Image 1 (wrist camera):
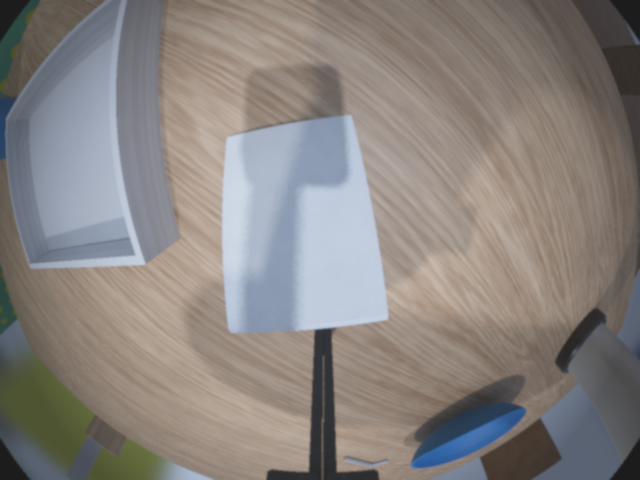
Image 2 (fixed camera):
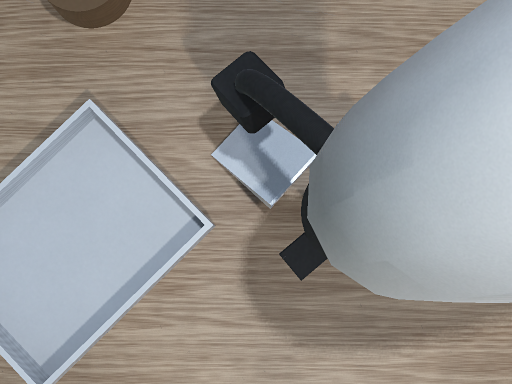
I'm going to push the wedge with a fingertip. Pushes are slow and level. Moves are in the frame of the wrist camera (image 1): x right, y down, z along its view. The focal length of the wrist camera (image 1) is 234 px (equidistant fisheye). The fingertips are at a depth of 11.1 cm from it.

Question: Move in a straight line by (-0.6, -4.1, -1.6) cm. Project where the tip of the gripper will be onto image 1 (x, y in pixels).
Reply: (308, 257)

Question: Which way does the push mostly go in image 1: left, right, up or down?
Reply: up

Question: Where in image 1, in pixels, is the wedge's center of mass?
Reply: (300, 230)

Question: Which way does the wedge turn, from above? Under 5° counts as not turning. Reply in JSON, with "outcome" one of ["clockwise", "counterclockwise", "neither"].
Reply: {"outcome": "neither"}

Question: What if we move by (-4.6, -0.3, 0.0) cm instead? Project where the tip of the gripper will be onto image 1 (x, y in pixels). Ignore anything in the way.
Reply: (234, 326)

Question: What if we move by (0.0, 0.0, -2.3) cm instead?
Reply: (323, 356)

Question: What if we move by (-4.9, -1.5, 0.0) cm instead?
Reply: (227, 305)
